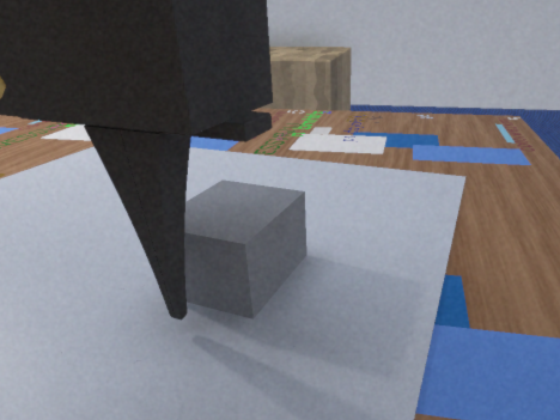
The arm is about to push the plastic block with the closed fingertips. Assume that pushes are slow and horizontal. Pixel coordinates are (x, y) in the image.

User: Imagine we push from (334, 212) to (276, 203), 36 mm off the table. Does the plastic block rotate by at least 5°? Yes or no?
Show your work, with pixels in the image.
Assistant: In the image, it goes mostly left.
The center of mass is at (236, 241). Projected to the push's height, it's at (233, 219).
The push's line passes above the center of mass.
Pushing left, above the center of mass, turns it counterclockwise.
Answer: Yes
